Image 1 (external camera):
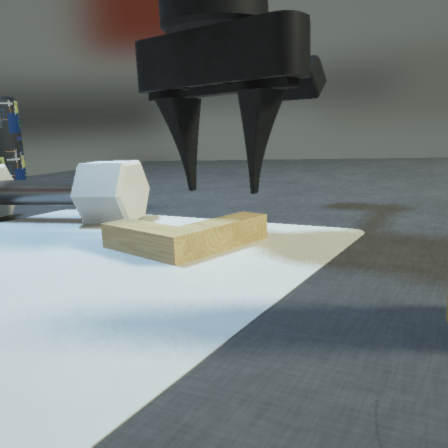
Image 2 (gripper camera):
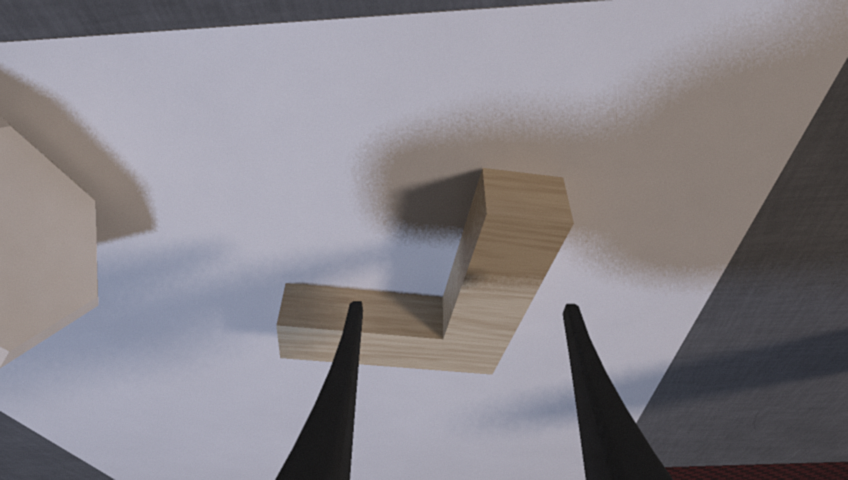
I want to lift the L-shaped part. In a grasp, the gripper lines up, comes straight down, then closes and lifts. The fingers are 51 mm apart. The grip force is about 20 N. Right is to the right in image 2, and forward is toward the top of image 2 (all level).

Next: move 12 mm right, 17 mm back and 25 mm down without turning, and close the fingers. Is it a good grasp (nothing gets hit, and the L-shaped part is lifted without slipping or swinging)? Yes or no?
Yes

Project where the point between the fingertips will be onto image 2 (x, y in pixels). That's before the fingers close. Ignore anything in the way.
(495, 269)

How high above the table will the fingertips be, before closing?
8 mm
